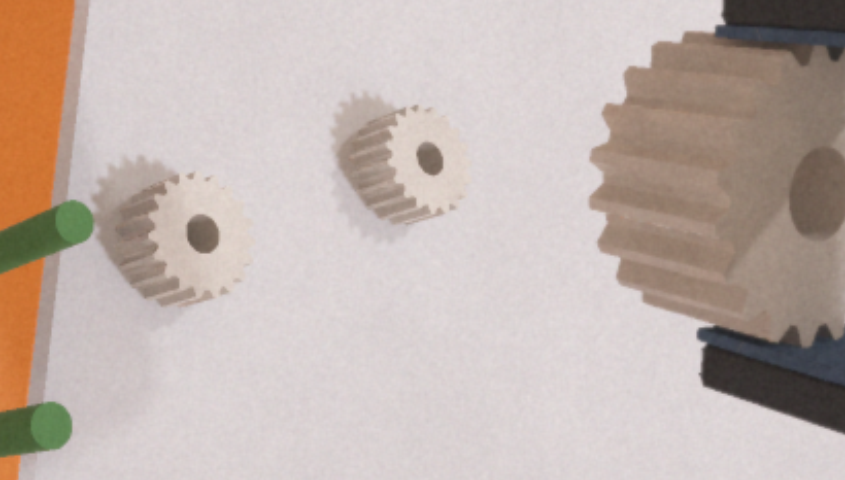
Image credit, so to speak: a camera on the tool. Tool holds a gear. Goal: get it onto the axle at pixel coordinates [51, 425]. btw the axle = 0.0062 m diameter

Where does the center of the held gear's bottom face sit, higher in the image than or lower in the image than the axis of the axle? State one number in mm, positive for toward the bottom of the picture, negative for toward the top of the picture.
-11.1

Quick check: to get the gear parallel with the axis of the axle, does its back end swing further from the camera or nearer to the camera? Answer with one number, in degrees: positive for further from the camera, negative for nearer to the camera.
6

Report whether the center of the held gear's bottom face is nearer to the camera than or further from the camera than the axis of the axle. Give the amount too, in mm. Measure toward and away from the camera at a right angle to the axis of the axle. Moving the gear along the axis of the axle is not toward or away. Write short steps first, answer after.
Leading end at (690, 170), axle at (51, 425)
Gap along the axis ≈ 89.3 mm
Pushed straight on, it lands at (170, 313)
Its miss has a component of 139.0 px further from the camera
Scale that way ≈ 6.27 px/mm
Offset = 139.0 / 6.27 = 22.2 mm
Answer: 22.2 mm further
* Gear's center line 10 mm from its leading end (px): (787, 188)
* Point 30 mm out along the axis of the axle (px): (173, 404)
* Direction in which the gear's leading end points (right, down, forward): [-0.47, -0.05, 0.88]
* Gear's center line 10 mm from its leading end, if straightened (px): (787, 144)
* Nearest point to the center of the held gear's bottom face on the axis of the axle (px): (565, 335)
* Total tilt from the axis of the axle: 22°
